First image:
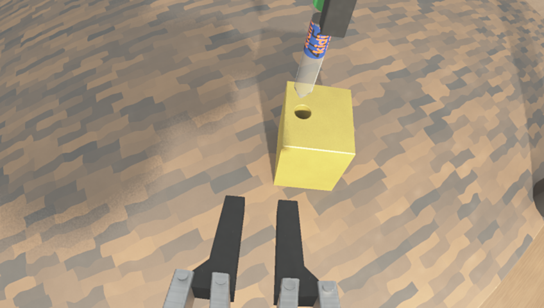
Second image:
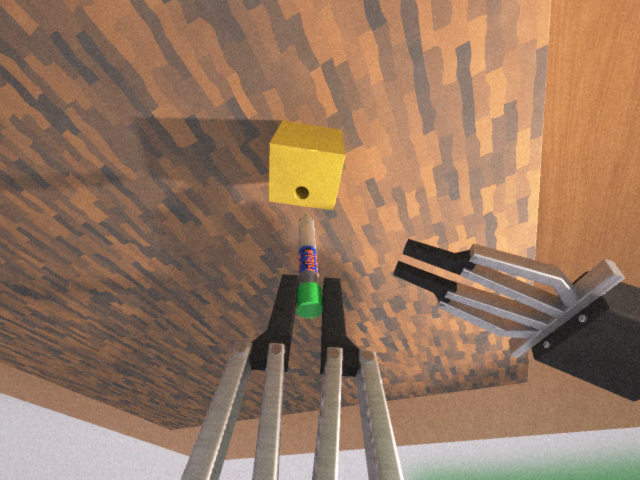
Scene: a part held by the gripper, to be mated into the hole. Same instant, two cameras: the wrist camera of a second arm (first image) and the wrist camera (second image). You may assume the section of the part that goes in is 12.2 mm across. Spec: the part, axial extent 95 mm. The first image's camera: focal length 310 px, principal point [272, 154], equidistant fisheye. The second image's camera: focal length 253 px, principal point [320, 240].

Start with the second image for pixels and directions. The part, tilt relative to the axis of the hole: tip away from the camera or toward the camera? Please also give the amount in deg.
Away, 1°
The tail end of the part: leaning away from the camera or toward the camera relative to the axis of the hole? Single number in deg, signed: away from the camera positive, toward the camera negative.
-1
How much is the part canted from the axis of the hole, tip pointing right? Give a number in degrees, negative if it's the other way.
-6
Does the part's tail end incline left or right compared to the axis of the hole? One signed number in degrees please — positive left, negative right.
-6
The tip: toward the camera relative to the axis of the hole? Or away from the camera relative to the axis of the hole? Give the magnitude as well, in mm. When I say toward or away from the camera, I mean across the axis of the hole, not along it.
Away, 5.3 mm
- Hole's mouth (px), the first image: [302, 111]
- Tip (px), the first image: [300, 96]
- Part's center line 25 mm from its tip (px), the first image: [307, 73]
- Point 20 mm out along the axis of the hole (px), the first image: [307, 95]
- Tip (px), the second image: [305, 215]
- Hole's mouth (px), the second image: [301, 193]
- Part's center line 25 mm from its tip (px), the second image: [306, 233]
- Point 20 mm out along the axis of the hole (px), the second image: [299, 204]
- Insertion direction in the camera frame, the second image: [0.03, -0.62, 0.78]
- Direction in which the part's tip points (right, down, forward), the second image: [-0.07, -0.62, 0.78]
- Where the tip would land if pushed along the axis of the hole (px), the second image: [308, 199]
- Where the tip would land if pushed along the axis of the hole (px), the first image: [295, 117]
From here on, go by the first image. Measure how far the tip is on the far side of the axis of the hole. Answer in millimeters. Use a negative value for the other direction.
-7.3
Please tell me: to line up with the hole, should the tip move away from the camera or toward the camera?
Away
